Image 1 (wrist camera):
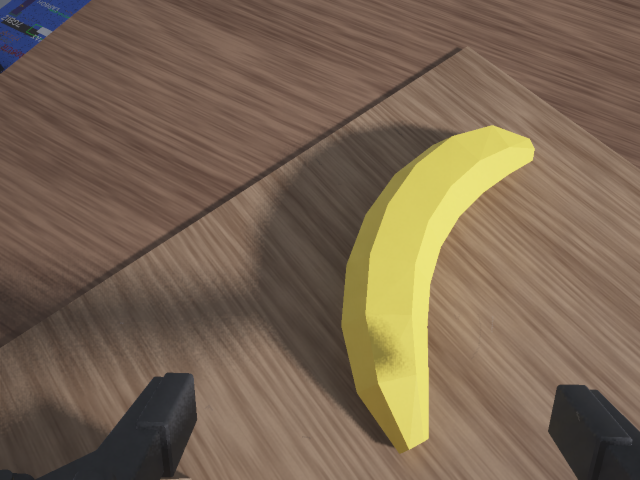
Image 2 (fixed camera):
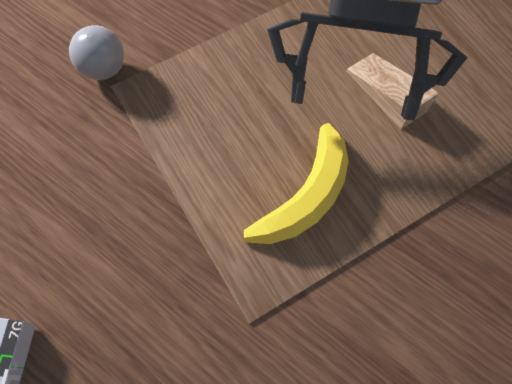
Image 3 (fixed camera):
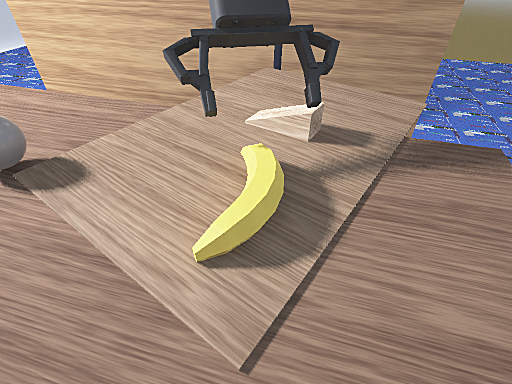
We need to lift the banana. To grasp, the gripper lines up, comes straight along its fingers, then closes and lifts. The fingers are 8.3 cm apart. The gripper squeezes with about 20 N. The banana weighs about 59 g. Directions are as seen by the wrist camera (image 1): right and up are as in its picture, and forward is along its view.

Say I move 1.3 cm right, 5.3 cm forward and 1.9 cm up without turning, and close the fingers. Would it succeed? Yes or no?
Yes
